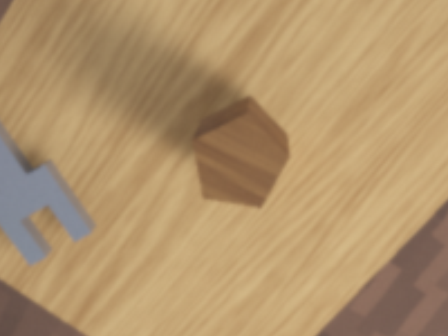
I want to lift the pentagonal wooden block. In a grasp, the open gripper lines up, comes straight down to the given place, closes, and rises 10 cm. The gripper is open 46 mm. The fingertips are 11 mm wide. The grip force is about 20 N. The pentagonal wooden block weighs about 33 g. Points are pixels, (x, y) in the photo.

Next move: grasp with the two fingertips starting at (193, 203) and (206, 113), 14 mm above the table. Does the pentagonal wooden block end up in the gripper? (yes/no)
no
